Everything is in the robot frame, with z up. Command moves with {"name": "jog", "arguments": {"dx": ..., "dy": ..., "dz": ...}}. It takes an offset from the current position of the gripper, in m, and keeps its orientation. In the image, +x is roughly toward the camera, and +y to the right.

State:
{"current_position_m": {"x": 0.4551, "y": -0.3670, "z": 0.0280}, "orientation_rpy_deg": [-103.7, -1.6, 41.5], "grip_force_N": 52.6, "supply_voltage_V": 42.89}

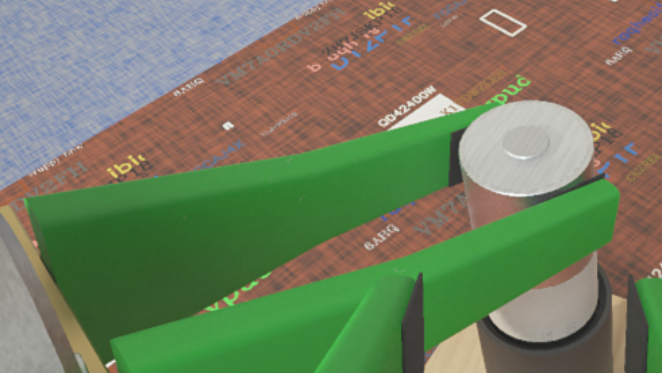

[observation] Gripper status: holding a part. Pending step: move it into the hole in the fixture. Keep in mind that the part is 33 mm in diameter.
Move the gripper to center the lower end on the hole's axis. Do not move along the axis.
{"name": "jog", "arguments": {"dx": 0.0002, "dy": 0.0002, "dz": 0.0000}}
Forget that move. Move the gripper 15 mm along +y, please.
{"name": "jog", "arguments": {"dx": 0.0000, "dy": 0.0150, "dz": 0.0000}}
